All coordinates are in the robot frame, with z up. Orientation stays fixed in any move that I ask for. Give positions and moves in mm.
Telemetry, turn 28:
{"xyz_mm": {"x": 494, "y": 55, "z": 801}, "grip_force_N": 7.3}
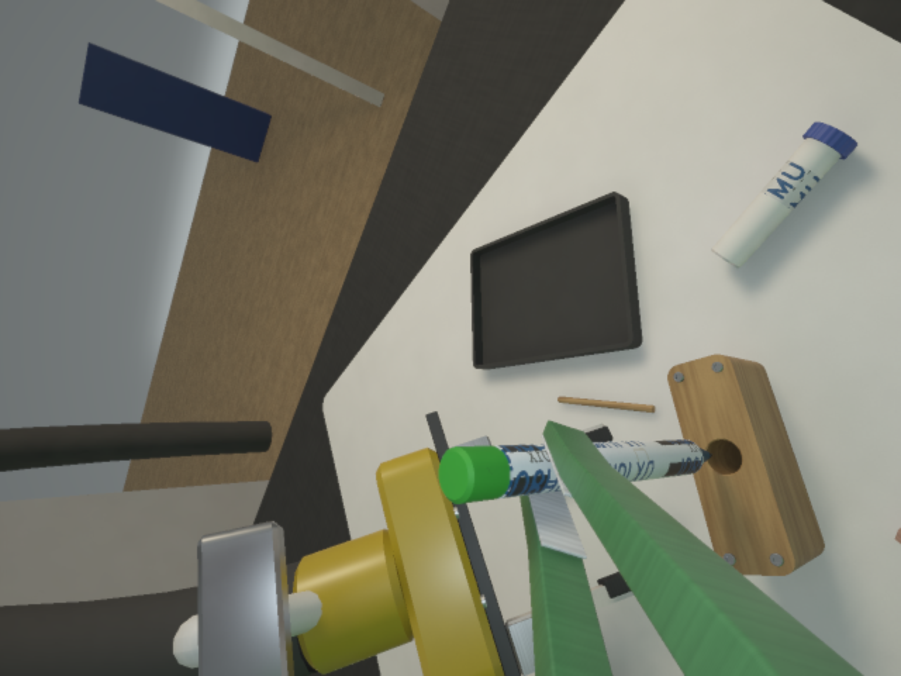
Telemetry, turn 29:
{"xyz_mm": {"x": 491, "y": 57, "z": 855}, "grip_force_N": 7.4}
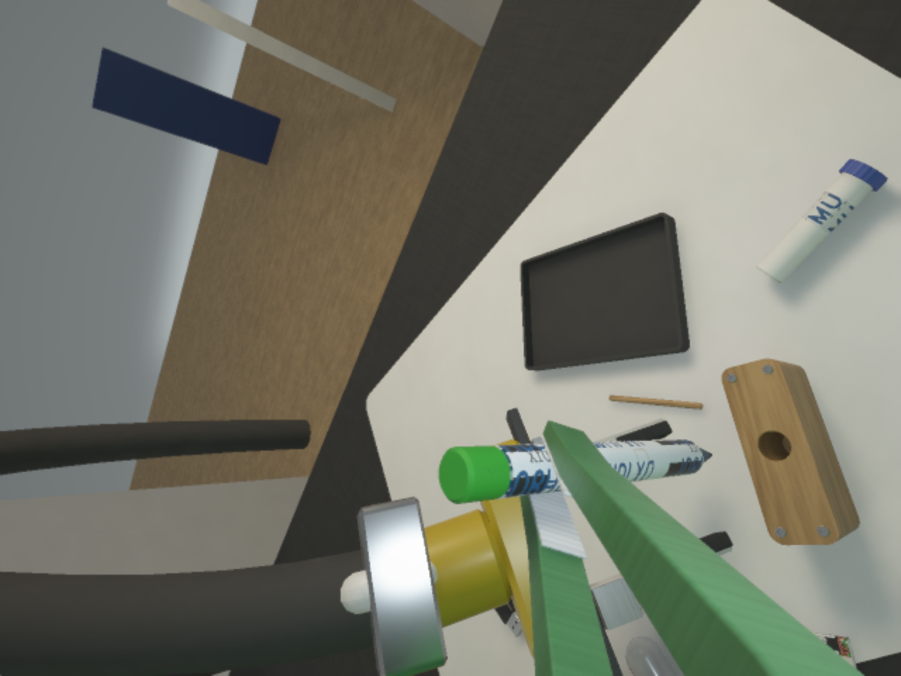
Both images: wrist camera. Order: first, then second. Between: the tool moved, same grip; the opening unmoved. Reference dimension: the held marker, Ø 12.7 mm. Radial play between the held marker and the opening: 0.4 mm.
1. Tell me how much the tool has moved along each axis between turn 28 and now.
{"x": -3, "y": 2, "z": 54}
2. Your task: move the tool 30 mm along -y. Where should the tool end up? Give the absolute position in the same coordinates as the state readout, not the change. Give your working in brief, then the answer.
Now at {"x": 491, "y": 57, "z": 855}
Move by {"x": 0, "y": -30, "z": 0}
x: 491 + 0 = 491
y: 57 - 30 = 27
z: 855 + 0 = 855
Final answer: {"x": 491, "y": 27, "z": 855}
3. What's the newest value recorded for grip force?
7.4 N
